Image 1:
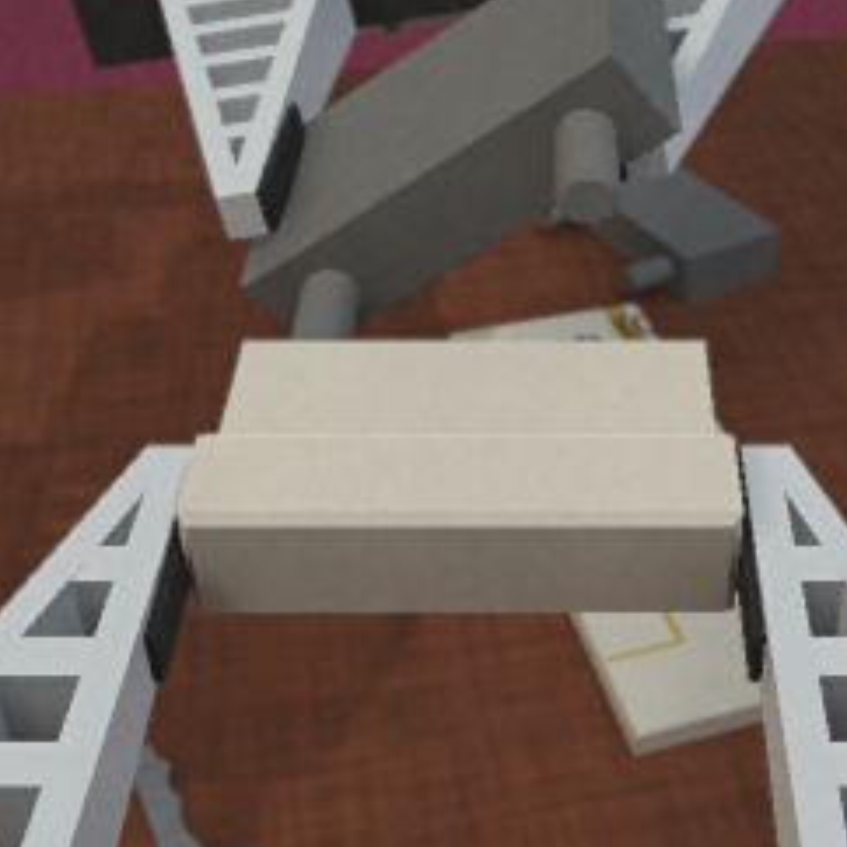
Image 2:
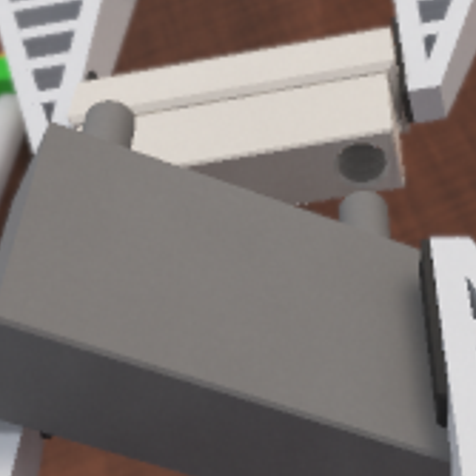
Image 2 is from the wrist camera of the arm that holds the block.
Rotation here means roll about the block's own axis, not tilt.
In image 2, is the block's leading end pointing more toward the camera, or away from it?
away
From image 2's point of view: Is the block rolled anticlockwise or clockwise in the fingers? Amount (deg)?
clockwise, 27 degrees
